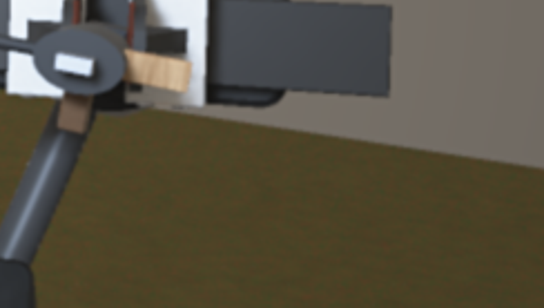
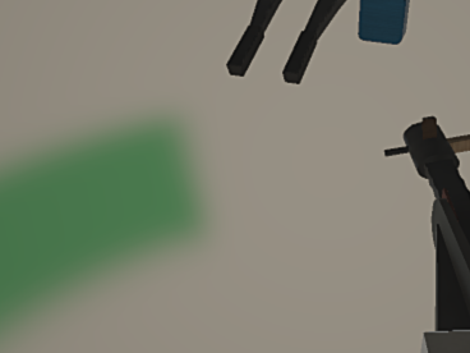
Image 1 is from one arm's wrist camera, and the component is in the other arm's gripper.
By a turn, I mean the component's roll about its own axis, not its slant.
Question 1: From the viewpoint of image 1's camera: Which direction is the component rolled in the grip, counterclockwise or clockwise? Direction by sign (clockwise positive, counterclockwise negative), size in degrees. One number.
7
